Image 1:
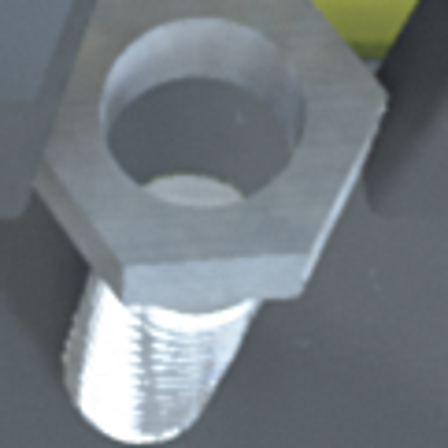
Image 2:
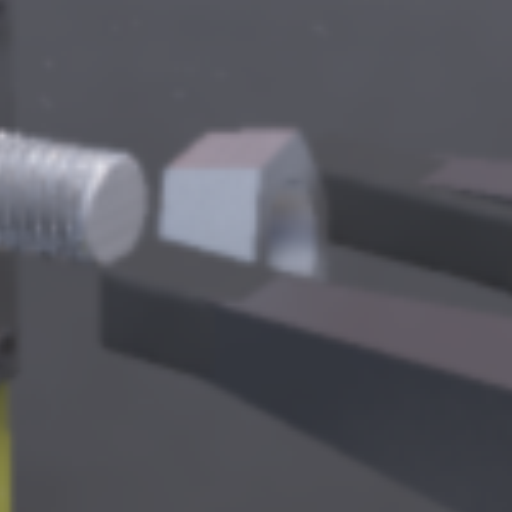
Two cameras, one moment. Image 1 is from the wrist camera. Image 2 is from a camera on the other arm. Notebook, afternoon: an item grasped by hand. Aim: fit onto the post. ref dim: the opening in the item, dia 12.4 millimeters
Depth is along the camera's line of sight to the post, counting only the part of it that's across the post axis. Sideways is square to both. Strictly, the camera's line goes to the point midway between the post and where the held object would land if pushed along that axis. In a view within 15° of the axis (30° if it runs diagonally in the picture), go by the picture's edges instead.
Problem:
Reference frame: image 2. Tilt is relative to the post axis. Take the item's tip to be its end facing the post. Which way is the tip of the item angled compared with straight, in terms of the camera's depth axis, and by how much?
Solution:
Toward the camera, 5°
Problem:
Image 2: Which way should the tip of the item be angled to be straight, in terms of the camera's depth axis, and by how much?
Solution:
Away from the camera, 5°
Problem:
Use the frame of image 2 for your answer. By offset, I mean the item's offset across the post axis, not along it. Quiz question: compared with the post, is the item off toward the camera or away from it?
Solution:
Away from it
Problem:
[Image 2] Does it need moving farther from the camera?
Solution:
No.
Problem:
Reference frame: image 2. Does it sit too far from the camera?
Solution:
Yes.
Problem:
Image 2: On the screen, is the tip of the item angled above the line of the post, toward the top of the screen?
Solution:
No
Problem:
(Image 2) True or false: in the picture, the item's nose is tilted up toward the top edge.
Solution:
False
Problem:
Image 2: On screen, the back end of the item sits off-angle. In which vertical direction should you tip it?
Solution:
Down
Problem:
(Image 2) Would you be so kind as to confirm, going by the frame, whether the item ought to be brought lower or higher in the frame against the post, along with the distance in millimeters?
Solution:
Higher, 1.2 mm
